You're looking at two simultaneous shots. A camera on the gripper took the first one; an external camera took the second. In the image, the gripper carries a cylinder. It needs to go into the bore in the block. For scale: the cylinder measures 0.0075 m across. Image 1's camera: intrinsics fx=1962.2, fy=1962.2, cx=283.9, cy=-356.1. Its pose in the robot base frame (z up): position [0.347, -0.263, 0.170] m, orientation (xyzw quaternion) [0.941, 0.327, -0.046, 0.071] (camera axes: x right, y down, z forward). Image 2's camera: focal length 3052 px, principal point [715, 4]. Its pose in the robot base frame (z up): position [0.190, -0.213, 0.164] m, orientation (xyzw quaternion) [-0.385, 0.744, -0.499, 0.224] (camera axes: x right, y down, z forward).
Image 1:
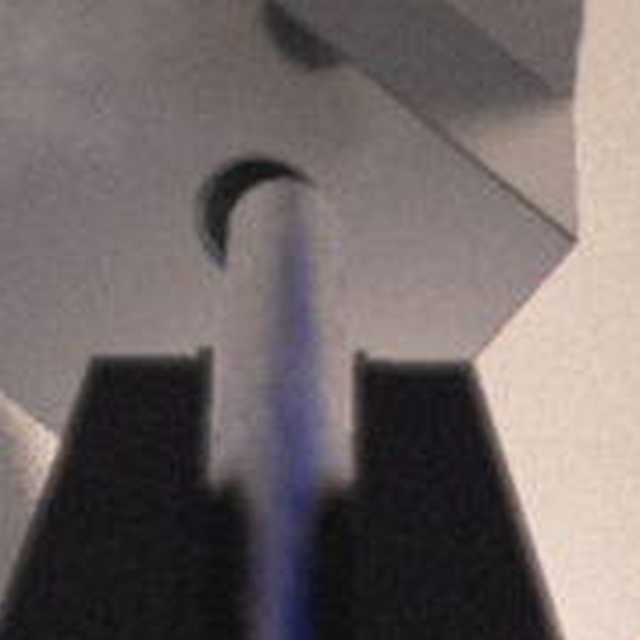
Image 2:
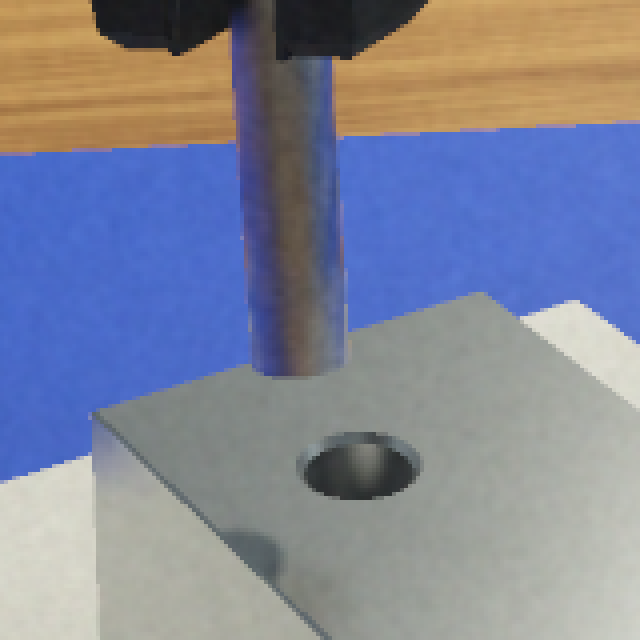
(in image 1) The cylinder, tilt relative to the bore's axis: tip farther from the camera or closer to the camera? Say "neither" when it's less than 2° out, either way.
closer
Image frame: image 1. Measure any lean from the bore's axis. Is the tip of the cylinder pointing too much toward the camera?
Yes
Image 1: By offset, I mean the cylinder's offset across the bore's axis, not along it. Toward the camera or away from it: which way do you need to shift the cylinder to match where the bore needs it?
Away
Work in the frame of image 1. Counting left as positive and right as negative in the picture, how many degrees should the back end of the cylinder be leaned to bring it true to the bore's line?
9.5°
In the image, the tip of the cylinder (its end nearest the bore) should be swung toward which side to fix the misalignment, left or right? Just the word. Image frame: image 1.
right
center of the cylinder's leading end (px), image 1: [284, 229]
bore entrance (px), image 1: [259, 218]
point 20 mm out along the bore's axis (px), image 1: [213, 343]
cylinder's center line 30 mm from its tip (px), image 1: [279, 544]
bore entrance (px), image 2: [359, 465]
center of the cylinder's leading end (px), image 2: [300, 361]
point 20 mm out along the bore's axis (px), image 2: [360, 239]
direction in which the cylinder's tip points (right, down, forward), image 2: [0.03, 0.97, 0.23]
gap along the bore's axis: 10.9 mm
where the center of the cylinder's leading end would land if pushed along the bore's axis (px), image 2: [301, 482]
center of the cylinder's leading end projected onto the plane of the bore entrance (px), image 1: [304, 170]
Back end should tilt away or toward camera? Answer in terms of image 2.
toward
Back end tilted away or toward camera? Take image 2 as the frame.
away
